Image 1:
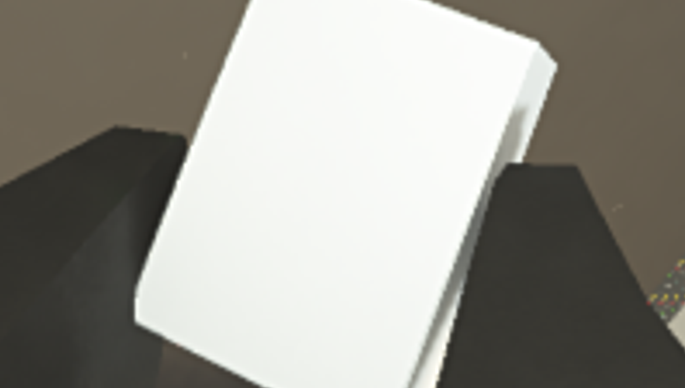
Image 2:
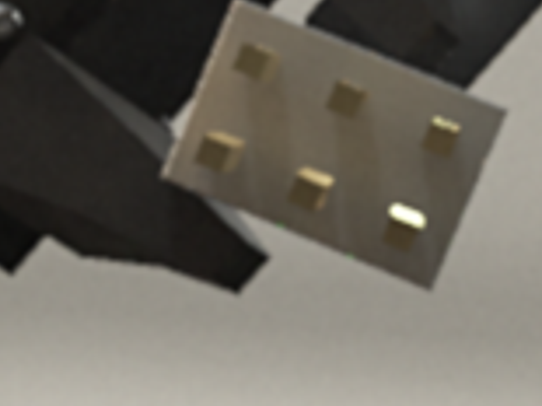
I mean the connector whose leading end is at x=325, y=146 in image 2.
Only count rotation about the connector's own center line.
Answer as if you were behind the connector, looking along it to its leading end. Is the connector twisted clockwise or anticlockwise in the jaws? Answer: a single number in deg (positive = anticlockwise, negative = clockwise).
-18
